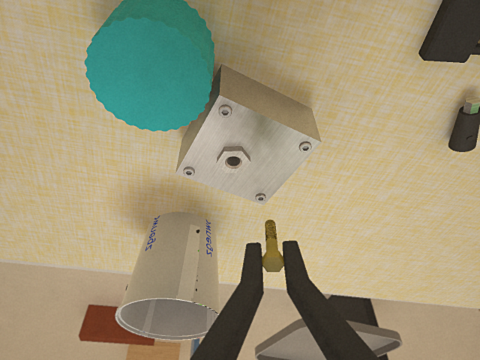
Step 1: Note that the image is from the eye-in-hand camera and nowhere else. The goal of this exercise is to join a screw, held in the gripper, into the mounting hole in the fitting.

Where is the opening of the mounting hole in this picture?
x=233, y=162
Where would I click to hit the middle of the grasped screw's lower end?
x=270, y=223
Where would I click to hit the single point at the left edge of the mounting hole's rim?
x=226, y=162
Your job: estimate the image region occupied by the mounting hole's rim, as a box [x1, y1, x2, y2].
[226, 157, 240, 167]
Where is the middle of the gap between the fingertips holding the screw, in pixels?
x=272, y=250
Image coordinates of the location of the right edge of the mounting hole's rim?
x=240, y=162
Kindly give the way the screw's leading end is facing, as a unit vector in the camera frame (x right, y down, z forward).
[0.05, -0.38, 0.92]
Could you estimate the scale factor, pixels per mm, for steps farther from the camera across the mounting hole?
1.5
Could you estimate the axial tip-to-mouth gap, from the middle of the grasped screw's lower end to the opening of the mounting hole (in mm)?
26.7 mm
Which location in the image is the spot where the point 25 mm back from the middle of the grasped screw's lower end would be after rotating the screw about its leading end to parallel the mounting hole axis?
x=274, y=274
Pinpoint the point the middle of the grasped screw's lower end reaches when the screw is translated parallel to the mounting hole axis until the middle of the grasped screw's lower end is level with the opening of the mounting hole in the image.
x=266, y=181
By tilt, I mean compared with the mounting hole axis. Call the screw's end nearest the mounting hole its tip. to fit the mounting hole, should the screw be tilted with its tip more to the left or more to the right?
left
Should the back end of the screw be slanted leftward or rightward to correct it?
It should be slanted rightward.
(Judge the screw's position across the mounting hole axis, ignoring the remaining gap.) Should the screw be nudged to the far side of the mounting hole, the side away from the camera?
No
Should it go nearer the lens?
Yes
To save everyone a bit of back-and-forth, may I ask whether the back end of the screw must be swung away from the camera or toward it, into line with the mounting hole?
Away
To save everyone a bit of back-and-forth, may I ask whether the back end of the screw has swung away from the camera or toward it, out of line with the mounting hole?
Toward
